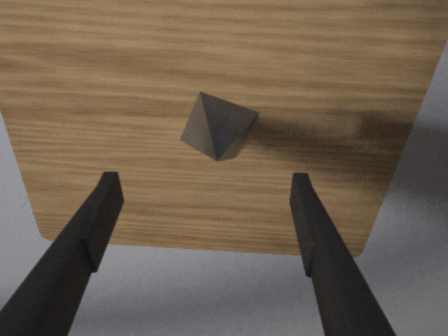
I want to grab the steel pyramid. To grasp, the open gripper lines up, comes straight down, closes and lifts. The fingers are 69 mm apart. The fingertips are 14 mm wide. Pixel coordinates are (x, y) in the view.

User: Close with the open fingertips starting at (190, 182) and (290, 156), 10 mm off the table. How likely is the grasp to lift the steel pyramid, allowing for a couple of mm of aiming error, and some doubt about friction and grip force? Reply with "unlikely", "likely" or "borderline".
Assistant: unlikely
